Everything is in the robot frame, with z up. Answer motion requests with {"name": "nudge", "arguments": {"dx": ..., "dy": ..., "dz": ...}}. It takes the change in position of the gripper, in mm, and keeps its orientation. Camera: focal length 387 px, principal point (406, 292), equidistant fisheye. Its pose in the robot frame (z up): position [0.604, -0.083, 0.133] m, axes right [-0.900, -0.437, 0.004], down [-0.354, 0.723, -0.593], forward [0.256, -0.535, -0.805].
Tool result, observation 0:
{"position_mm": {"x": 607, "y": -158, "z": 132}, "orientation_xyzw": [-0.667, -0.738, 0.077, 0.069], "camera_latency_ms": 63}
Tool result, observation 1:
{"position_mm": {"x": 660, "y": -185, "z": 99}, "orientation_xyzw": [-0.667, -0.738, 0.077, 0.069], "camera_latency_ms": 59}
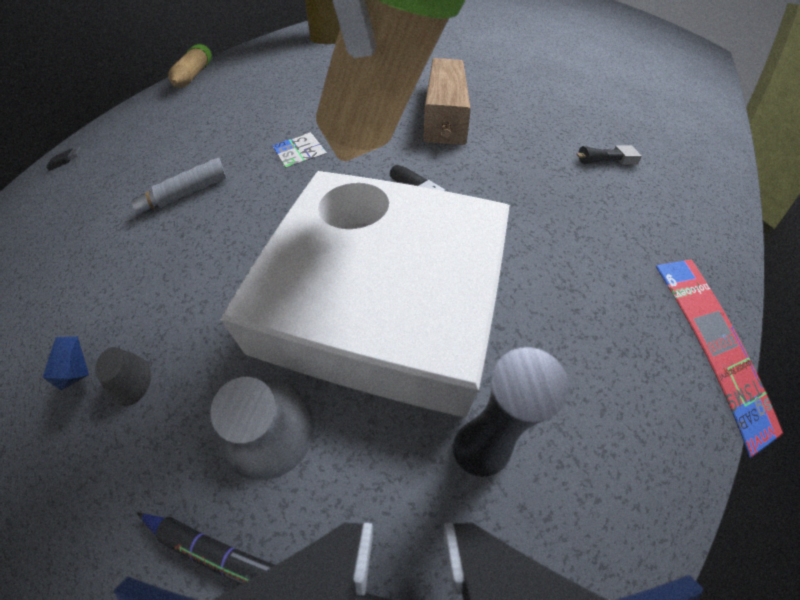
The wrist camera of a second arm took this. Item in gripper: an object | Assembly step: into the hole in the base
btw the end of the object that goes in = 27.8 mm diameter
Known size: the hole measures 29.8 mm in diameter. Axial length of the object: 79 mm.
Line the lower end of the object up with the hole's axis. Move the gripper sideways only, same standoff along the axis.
{"name": "nudge", "arguments": {"dx": -2, "dy": 1, "dz": 0}}

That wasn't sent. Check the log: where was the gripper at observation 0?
{"x": 607, "y": -158, "z": 132}

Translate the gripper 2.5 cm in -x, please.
{"name": "nudge", "arguments": {"dx": -25, "dy": 0, "dz": 0}}
